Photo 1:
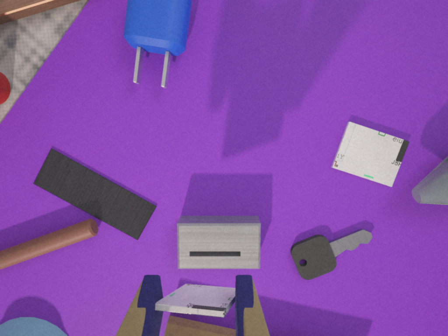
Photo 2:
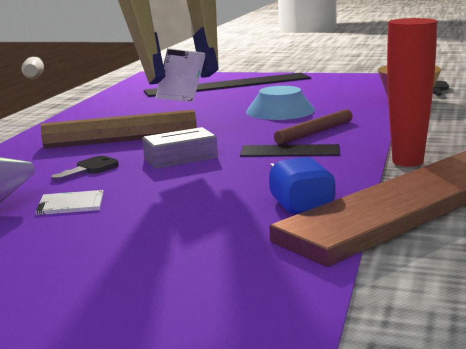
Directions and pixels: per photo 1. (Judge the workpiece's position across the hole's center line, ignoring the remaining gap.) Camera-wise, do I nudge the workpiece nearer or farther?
nearer

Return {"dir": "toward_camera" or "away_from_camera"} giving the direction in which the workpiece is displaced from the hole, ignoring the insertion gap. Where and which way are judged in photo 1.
{"dir": "away_from_camera"}

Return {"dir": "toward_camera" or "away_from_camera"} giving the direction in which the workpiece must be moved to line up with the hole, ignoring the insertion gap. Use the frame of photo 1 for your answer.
{"dir": "toward_camera"}

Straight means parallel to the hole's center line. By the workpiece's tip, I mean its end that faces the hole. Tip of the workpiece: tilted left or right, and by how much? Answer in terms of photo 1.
Right by 14°

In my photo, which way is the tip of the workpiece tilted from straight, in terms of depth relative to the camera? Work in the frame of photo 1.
Away from the camera

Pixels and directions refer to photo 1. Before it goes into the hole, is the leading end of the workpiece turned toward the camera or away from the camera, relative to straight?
away
